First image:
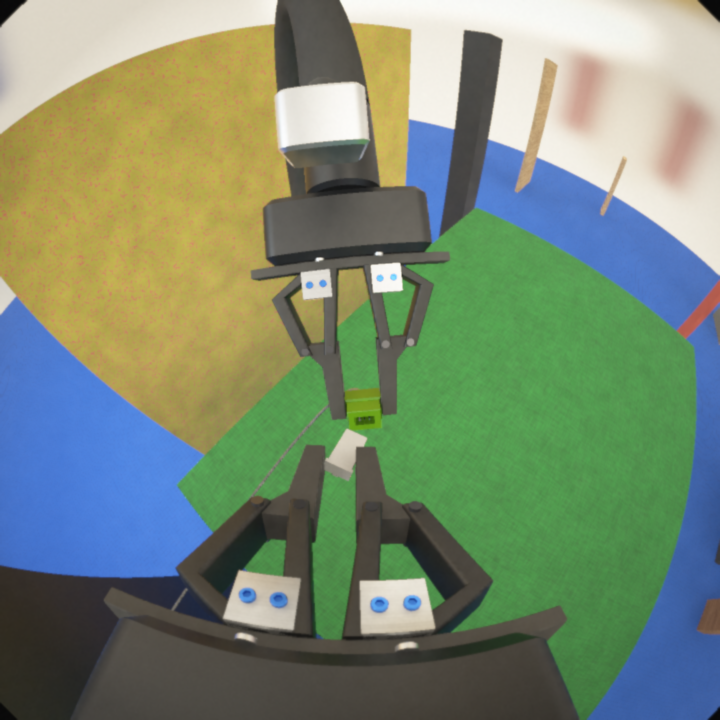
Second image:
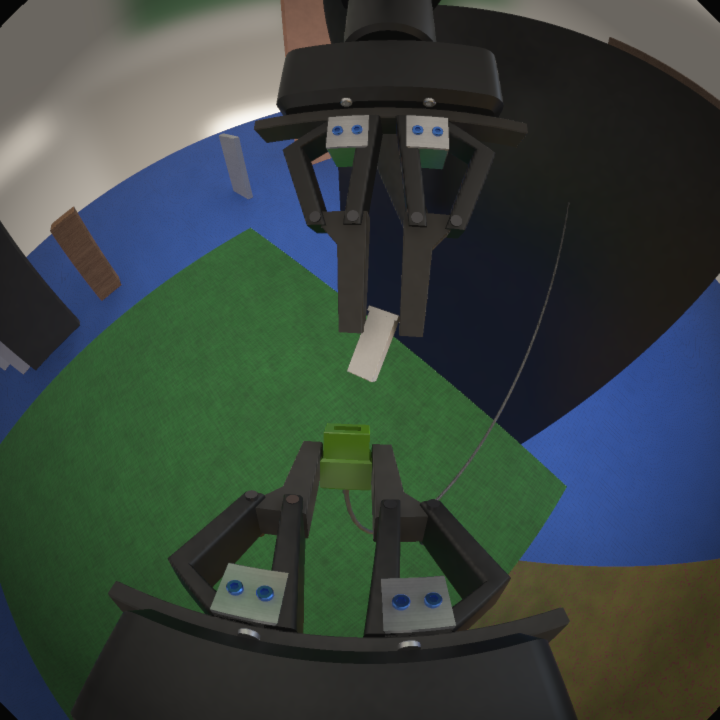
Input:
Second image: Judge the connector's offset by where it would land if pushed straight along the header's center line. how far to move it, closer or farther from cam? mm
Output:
farther, 6.0 mm

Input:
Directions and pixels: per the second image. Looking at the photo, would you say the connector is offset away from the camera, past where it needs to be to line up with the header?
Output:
No

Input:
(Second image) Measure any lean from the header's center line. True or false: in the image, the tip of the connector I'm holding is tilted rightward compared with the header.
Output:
False

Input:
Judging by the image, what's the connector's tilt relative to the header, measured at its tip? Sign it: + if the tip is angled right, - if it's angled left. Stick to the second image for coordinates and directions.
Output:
-18°

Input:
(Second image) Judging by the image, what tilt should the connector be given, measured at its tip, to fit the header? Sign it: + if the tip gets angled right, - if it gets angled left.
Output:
18°

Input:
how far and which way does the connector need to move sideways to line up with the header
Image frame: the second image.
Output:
5.3 mm left

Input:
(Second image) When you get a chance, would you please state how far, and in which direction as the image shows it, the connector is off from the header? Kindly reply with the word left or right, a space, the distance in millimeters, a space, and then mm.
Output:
right 5.3 mm

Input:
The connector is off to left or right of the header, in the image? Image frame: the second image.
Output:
Right
